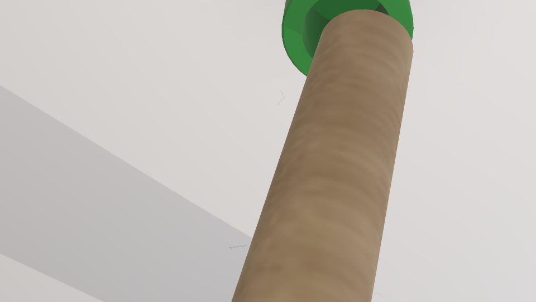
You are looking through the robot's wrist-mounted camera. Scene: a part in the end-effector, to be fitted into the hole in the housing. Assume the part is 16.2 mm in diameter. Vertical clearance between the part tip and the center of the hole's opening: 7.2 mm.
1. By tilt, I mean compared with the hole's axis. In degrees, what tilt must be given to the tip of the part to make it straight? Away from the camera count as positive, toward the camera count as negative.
+9.0°
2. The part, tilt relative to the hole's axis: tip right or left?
right
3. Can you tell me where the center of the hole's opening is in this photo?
(346, 33)
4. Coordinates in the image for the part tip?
(365, 49)
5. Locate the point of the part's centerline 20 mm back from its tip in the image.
(345, 129)
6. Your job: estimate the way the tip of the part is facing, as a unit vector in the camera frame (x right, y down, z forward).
[0.25, -0.71, 0.65]
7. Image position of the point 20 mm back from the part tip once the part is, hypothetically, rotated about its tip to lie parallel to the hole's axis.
(369, 113)
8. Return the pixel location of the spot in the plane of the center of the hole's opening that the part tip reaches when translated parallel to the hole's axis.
(364, 30)
